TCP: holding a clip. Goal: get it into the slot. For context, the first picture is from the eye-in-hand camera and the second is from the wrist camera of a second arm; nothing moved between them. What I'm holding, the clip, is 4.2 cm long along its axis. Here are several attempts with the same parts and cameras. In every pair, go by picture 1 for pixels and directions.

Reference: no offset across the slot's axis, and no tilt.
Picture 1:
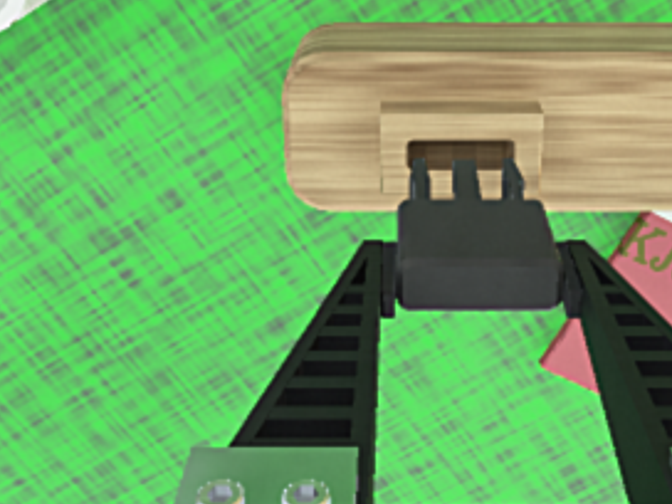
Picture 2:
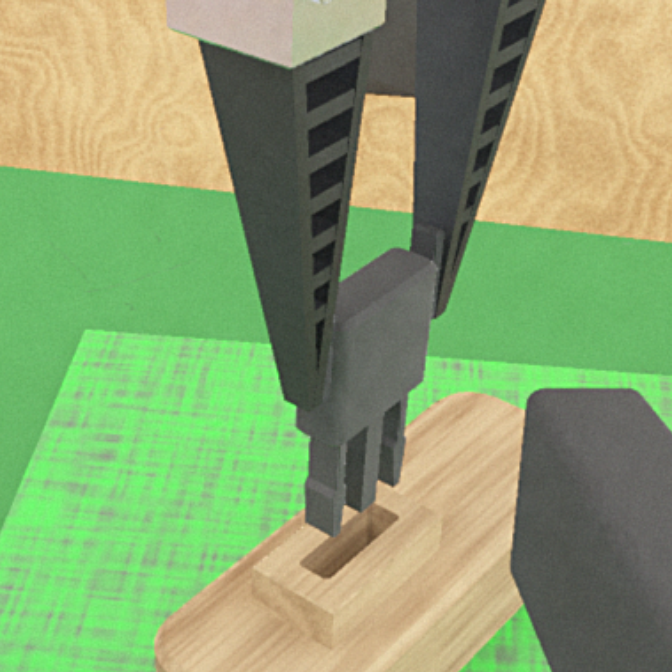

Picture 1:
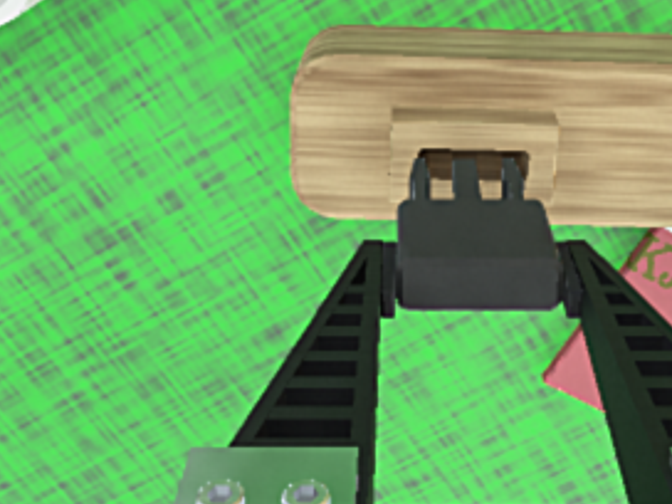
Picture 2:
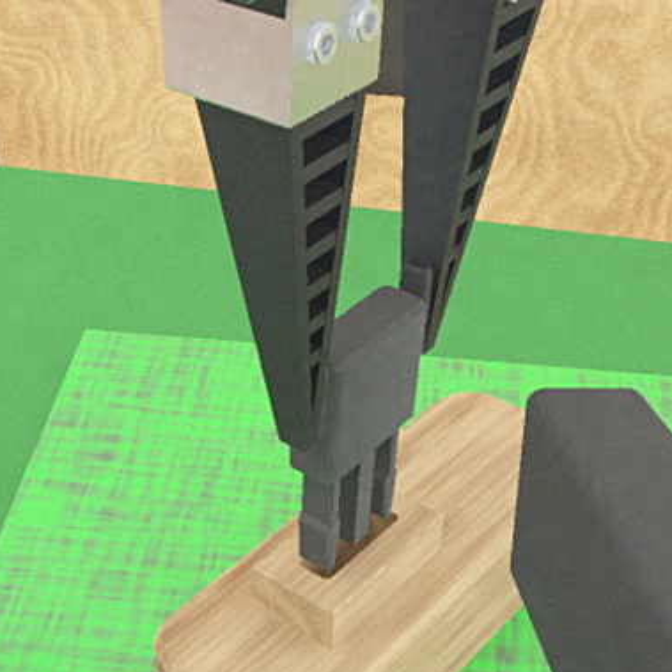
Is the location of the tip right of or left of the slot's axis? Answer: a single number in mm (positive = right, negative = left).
-2.1

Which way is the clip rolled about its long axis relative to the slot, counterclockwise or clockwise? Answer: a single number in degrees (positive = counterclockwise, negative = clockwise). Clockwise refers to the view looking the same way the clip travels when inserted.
+2

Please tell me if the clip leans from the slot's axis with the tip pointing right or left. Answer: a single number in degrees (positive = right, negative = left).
0
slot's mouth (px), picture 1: (473,165)
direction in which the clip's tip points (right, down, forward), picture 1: [0.00, -0.34, 0.94]

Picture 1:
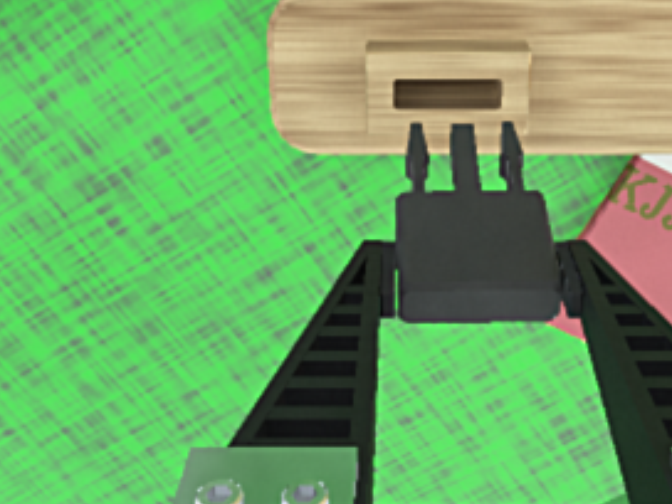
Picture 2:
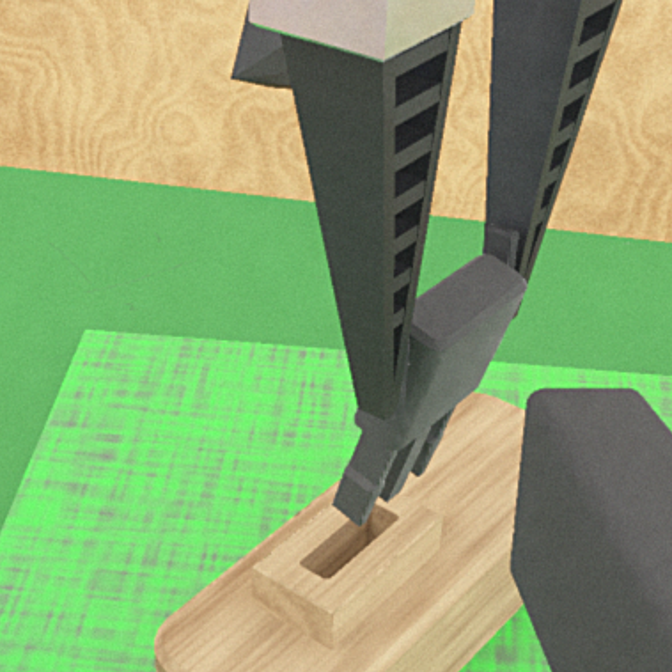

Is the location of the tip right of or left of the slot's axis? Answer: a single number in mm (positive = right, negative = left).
+1.6

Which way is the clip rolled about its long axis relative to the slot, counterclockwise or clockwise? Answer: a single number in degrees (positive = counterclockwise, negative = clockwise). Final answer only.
0

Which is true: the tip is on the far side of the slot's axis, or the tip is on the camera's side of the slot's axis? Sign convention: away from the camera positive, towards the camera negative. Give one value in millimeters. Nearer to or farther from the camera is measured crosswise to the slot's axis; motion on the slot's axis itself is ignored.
+3.8
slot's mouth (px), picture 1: (447,94)
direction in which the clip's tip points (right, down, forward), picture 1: [-0.02, -0.59, 0.81]
